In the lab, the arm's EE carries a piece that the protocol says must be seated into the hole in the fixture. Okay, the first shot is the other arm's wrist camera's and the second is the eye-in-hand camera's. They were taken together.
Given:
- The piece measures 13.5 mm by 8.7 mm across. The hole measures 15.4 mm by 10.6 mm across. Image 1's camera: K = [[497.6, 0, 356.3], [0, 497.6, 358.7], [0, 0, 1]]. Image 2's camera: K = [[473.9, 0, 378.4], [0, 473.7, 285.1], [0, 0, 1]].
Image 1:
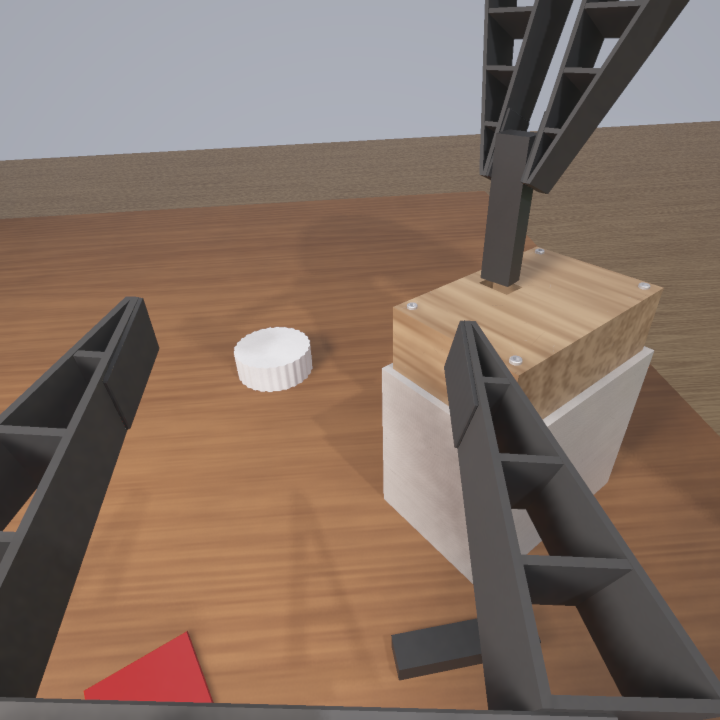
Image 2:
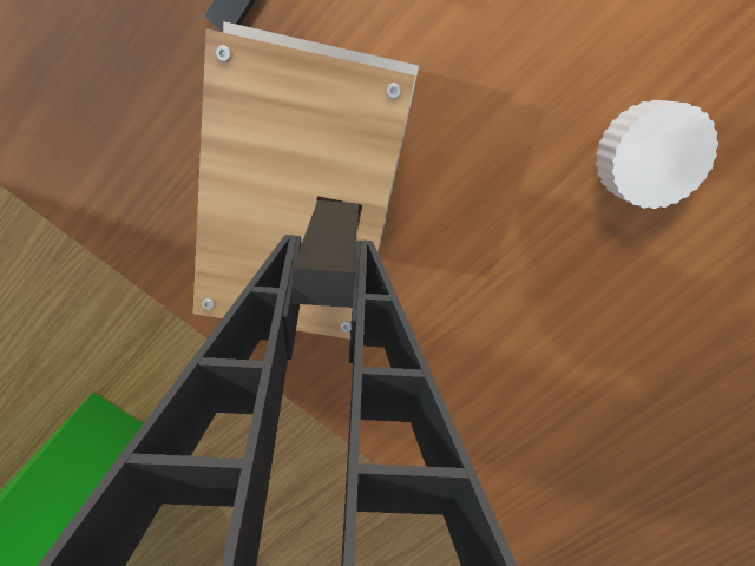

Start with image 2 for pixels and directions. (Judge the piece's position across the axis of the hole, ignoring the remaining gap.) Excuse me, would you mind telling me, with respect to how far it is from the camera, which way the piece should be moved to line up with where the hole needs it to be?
Farther from the camera
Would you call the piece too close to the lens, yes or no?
Yes
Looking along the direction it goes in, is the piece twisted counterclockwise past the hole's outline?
Yes.
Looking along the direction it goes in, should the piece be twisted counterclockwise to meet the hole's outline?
No.
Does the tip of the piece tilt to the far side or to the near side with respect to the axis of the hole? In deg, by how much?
0 degrees
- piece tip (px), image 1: (499, 279)
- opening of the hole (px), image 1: (500, 285)
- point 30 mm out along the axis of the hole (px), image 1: (509, 216)
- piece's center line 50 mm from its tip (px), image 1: (515, 156)
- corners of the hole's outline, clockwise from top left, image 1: (478, 282), (494, 275), (522, 287), (506, 294)
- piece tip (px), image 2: (337, 214)
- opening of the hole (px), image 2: (337, 215)
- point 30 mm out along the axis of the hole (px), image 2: (331, 245)
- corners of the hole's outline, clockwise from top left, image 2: (317, 196), (362, 204), (357, 234), (312, 225)
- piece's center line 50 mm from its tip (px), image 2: (325, 274)
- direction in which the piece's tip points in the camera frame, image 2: [-0.02, -0.42, 0.91]
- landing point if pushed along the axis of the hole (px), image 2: (338, 211)
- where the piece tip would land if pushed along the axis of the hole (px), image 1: (498, 285)
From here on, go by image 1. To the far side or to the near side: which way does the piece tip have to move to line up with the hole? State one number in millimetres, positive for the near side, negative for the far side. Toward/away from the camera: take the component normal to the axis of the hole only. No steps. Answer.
-1.0
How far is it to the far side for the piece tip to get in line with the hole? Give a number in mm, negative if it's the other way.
+1.0
